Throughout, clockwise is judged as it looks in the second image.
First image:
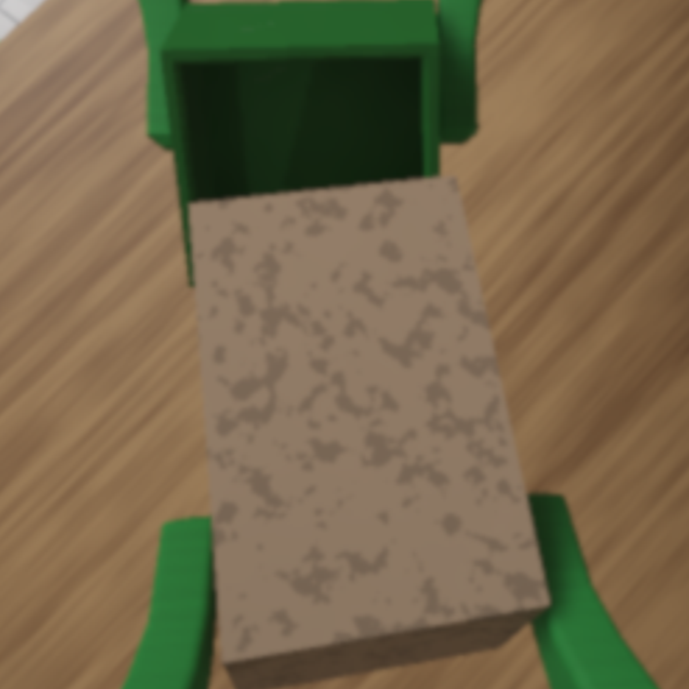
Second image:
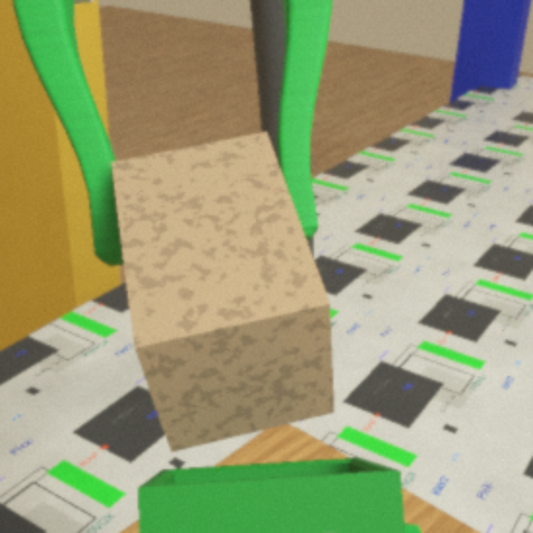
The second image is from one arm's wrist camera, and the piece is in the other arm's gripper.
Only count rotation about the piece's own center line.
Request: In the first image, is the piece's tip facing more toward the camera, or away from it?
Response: away

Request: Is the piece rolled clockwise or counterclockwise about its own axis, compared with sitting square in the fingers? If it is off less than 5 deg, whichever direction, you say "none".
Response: none
